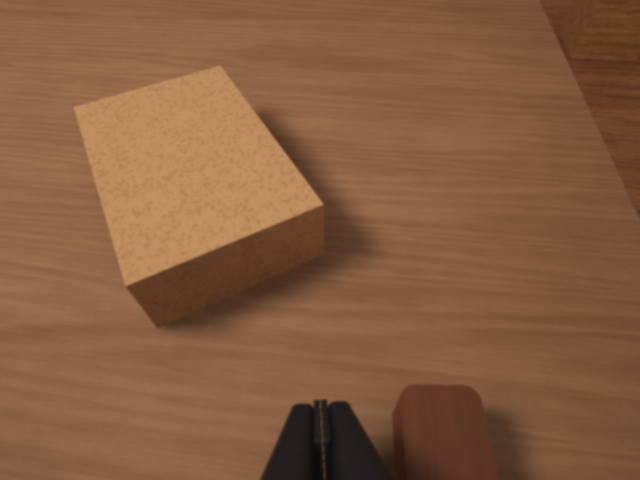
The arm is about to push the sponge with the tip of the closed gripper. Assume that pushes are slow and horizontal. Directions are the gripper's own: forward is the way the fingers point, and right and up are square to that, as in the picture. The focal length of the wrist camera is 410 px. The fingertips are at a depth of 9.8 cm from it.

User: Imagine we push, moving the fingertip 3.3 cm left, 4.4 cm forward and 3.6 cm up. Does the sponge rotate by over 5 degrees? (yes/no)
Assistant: no
